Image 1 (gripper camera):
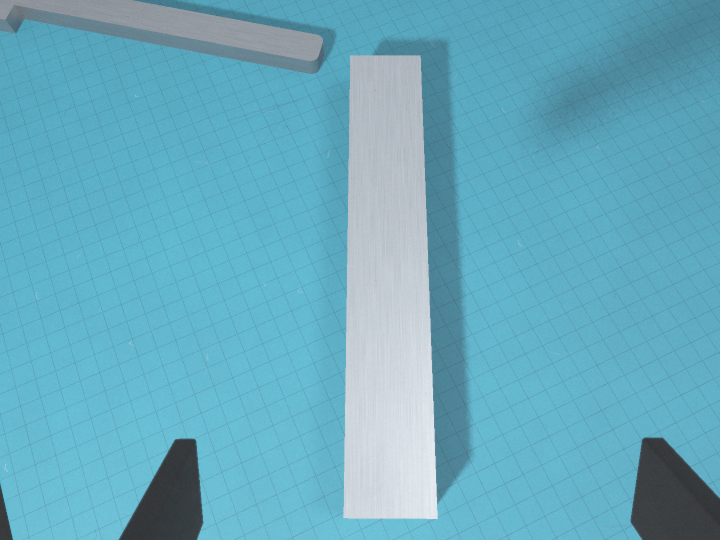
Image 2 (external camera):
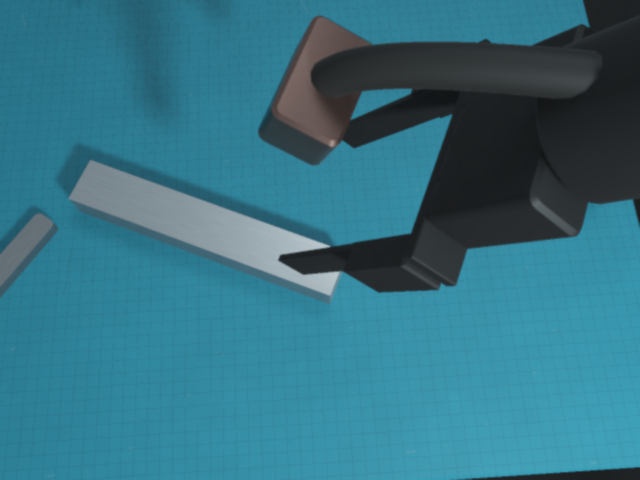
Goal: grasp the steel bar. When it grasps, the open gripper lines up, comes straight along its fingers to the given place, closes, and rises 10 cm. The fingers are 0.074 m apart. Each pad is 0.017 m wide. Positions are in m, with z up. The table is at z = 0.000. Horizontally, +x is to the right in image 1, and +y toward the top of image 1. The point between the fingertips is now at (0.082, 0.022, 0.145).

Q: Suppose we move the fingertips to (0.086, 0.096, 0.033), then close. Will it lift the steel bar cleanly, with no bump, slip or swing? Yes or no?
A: No
